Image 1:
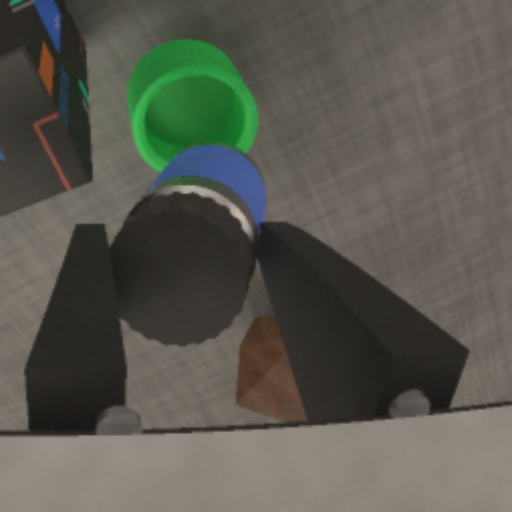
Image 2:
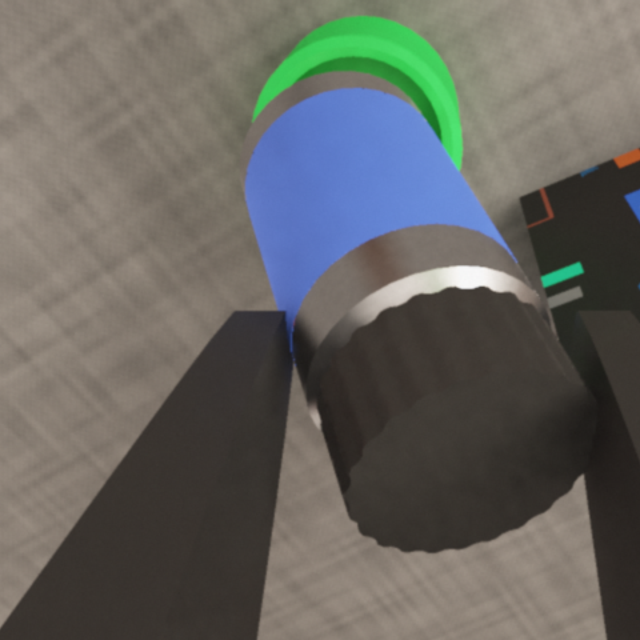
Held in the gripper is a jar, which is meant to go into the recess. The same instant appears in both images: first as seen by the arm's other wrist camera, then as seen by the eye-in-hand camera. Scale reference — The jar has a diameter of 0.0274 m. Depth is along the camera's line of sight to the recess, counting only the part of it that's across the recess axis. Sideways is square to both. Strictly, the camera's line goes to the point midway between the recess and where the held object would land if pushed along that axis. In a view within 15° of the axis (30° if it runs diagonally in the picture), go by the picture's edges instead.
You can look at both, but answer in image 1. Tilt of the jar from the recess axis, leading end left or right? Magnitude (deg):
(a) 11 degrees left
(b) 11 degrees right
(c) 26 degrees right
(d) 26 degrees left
b
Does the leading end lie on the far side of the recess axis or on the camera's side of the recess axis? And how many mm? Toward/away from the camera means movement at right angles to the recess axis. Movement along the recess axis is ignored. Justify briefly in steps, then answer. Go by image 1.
Image 1: leading end at [213, 191], recess at [196, 125]
Image 2: leading end at [334, 159], recess at [356, 149]
Let g be the gap along the axis, d the offset away from image 1's camera, and s the offset to the right in image 1
s ≈ -1.5 mm
In image 1 it looks 17.5 mm out along the axis: 0.45 g + 0.89 d + 0.01 s = 17.5
In image 2 it looks 2.3 mm out along the axis: 0.27 g - 0.73 d + 0.63 s = 2.3
Solving: g = 27.6 mm, d = 5.7 mm
Final answer: 5.7 mm to the far side
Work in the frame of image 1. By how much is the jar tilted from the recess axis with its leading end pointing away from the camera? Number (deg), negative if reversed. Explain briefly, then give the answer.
Leading end at [213, 191]
50 mm back along its center line: [182, 261]
If it were straight, that would be at [256, 322]
The difference has a component of 67.0 px towards the camera
At about 3.91 px/mm, that's 67.0 / 3.91 = 17.1 mm
Its back end leans asin(17.1 / 50) = 20° that way, so its leading end points away from the camera
Final answer: 20
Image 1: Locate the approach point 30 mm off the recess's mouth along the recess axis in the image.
[214, 177]
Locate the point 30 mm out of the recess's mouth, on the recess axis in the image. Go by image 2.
[341, 205]
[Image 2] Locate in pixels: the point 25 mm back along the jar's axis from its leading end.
[381, 261]
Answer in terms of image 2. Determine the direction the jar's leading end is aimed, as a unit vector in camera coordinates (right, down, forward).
[-0.30, -0.69, 0.66]
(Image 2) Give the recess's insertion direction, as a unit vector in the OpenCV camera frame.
[0.01, -0.52, 0.85]
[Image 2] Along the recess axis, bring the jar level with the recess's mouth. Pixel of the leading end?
[350, 114]
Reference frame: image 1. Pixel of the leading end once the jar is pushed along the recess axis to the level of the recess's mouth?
[197, 143]
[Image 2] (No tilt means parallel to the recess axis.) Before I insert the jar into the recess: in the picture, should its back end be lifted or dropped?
Lifted
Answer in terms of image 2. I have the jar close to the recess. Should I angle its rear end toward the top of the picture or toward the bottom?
Top
